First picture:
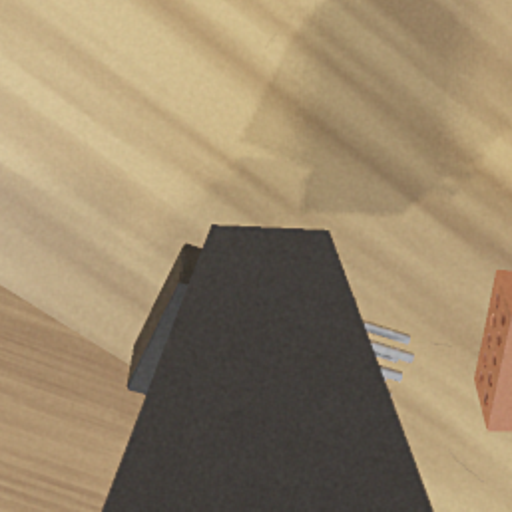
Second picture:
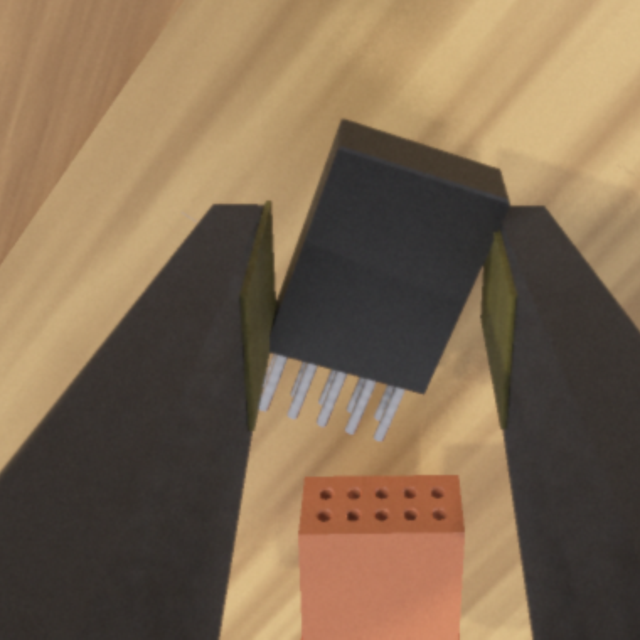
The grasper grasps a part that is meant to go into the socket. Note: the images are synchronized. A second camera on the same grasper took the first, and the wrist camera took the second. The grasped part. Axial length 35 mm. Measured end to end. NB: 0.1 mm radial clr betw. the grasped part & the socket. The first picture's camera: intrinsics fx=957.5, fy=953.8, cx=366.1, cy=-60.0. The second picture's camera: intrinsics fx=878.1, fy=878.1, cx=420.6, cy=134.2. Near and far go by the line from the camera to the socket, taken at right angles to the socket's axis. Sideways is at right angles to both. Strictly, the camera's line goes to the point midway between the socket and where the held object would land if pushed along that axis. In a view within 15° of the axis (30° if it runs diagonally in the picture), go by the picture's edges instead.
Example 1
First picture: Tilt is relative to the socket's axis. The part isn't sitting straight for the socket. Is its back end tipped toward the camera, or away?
Toward
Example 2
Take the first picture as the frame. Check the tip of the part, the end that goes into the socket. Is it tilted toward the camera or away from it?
Away from it
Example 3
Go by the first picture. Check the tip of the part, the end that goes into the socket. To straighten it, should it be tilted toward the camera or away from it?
Toward the camera
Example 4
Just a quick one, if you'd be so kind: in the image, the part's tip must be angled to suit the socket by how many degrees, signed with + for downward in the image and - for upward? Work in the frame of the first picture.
-13.1°
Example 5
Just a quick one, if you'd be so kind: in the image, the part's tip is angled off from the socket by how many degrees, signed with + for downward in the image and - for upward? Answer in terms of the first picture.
+13.1°
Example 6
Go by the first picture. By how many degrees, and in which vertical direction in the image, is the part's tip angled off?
13.1° down
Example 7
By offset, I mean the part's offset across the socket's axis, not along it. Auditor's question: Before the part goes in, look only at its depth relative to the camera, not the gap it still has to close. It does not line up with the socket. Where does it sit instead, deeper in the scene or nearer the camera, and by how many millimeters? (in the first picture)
Deeper in the scene, 5.1 mm
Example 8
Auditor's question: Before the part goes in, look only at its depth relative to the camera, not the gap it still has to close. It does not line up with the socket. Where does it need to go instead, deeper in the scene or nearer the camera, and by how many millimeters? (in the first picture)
Nearer the camera, 5.1 mm
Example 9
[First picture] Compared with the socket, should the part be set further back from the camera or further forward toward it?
Further forward
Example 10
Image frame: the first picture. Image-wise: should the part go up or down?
Up
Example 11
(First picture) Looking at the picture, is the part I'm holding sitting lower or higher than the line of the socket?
lower
